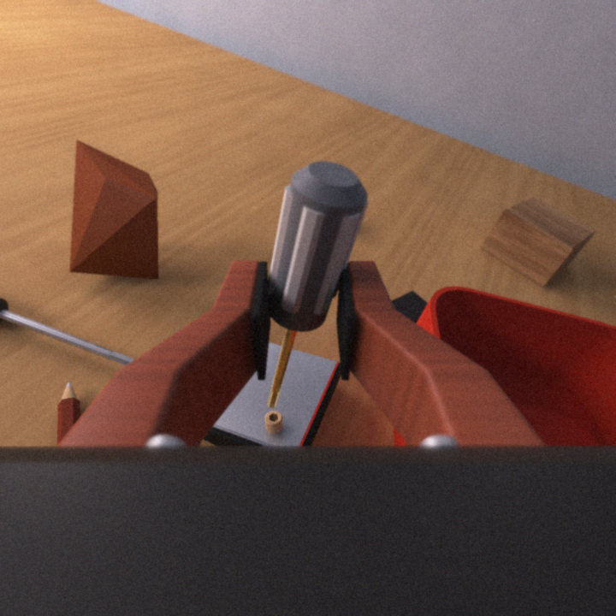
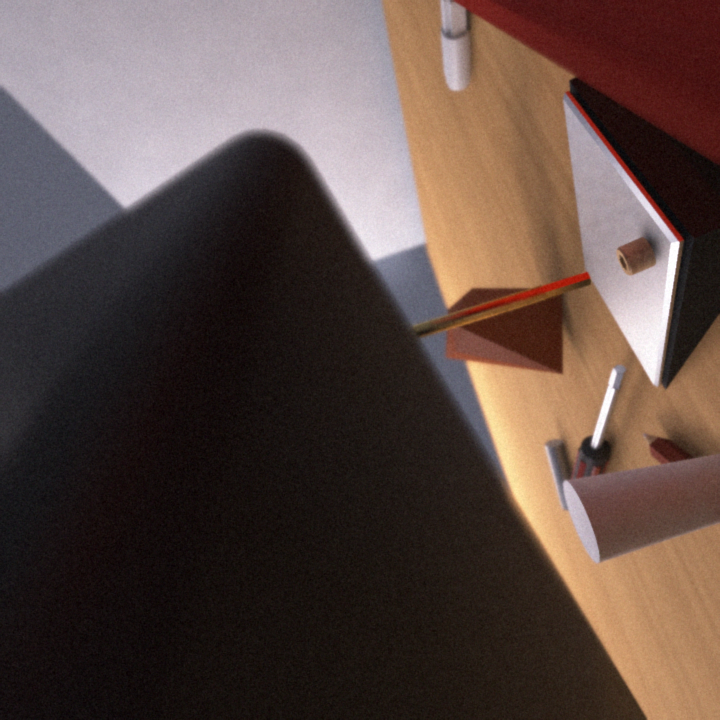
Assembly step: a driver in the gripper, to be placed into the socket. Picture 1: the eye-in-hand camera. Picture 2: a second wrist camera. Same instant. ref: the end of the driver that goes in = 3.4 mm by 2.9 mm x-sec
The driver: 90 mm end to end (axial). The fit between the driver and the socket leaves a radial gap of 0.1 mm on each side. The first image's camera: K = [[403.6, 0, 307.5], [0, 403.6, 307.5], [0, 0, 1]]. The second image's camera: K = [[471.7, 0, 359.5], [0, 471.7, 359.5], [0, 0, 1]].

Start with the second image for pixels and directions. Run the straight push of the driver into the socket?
Not yet. Swing the driver's tail end 6° toward the bottom of the picture and 11° further from the camera, pivoting on its leading end. Twist it 21° clockwise, as seen from its tail end. Then push it straight in.
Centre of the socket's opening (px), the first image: [273, 417]
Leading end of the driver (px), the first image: [271, 404]
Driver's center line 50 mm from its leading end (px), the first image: [297, 306]
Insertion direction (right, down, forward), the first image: [-0.01, 0.78, 0.63]
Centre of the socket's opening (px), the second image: [622, 262]
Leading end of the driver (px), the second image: [588, 277]
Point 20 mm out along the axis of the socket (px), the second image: [530, 301]
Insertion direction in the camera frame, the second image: [0.87, -0.38, -0.30]
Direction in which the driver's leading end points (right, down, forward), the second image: [0.95, -0.29, -0.12]
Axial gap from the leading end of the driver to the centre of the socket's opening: 0.007 m
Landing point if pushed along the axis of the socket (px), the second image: [622, 263]
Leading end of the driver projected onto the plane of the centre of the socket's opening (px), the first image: [272, 416]
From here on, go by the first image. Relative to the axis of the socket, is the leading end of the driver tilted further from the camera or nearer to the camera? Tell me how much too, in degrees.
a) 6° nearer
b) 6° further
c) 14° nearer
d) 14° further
b
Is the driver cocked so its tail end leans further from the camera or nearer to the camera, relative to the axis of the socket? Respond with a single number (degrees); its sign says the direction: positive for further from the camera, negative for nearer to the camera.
-6
